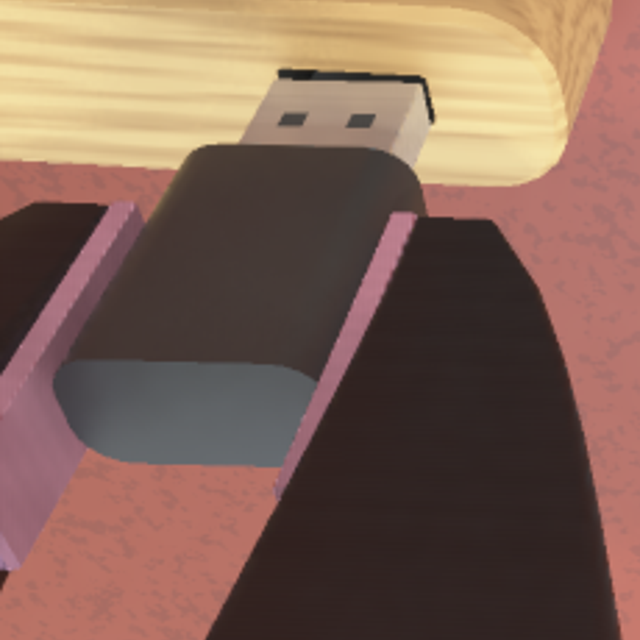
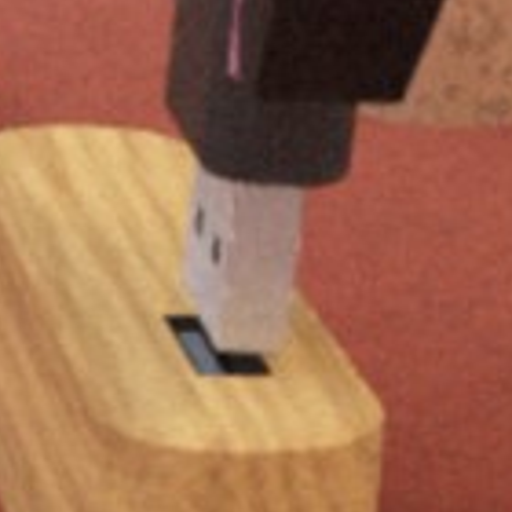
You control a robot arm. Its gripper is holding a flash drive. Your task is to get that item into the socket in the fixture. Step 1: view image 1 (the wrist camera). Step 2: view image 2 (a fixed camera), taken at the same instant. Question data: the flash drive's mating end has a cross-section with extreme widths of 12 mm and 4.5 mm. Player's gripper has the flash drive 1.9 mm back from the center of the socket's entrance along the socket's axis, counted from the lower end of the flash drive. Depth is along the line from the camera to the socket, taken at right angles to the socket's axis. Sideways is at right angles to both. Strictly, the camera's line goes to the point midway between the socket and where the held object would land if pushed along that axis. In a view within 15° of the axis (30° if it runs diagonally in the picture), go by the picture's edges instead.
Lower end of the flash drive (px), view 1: [353, 103]
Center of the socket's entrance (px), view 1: [357, 96]
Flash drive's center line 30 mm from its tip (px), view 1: [228, 356]
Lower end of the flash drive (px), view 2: [232, 318]
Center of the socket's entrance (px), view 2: [216, 344]
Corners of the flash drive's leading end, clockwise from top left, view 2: [180, 284], [247, 286], [286, 354], [216, 353]
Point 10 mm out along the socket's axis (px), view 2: [227, 197]
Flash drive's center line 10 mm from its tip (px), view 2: [250, 173]
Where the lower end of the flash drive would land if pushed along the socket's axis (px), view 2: [230, 346]
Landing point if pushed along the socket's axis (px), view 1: [360, 89]
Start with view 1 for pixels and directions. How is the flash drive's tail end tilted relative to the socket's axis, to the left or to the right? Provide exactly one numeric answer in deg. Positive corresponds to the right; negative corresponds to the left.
1
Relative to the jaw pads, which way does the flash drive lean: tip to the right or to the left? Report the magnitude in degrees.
Left, 1°
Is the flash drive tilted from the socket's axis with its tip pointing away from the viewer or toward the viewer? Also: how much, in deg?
Away, 3°
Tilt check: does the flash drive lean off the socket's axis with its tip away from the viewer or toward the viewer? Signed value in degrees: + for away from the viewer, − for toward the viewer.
3
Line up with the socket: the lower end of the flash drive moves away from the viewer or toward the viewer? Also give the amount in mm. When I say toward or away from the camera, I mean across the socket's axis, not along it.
Away, 0.9 mm
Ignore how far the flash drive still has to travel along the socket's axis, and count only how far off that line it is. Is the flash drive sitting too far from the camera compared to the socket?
No
